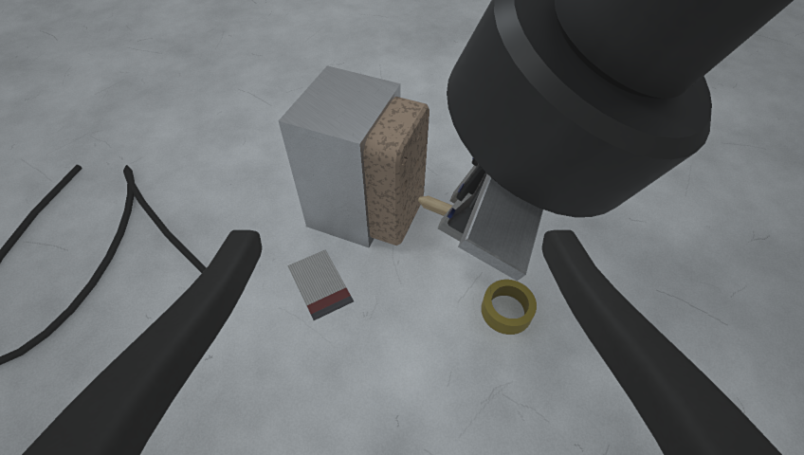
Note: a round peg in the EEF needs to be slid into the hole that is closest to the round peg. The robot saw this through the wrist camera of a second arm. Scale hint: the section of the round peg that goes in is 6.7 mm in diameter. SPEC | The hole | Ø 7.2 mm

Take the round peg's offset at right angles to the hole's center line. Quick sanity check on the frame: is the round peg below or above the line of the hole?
Below
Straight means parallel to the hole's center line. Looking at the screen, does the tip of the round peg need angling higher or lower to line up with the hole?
Lower
